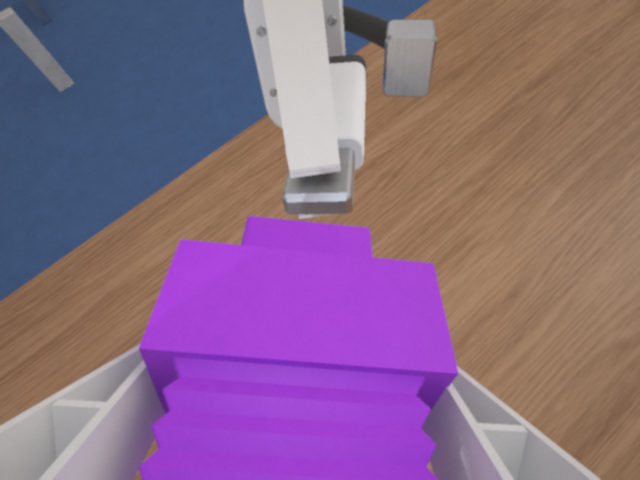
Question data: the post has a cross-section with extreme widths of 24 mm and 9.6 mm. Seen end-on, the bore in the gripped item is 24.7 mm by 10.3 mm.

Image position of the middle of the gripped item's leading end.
[306, 246]

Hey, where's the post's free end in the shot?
[317, 208]

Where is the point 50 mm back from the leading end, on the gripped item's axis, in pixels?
[294, 423]

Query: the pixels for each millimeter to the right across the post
2.9

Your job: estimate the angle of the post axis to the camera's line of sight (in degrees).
43 deg

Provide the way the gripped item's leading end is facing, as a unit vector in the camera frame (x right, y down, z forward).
[0.03, -0.71, 0.71]

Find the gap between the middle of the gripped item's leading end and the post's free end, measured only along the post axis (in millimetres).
23.5 mm

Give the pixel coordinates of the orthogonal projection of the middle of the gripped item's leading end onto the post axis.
[309, 260]

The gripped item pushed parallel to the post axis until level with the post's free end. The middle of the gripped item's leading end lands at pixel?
[314, 193]

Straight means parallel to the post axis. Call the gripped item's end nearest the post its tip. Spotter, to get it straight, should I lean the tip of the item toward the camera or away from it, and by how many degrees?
Toward the camera, 2°

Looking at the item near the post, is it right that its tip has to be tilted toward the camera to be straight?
Yes

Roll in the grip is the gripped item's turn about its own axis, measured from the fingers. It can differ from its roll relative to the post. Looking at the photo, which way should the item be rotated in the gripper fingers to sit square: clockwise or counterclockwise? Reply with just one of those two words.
counterclockwise

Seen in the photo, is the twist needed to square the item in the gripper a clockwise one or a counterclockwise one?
It's a counterclockwise twist.

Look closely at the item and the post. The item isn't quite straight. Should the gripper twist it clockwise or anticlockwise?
anticlockwise

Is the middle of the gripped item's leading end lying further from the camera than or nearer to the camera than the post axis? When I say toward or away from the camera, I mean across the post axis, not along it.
nearer

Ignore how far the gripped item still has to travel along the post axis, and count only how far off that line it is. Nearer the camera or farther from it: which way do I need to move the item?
Farther from it.

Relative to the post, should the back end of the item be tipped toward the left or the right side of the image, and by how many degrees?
Toward the left side, 3 degrees

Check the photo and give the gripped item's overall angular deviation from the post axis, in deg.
4 deg
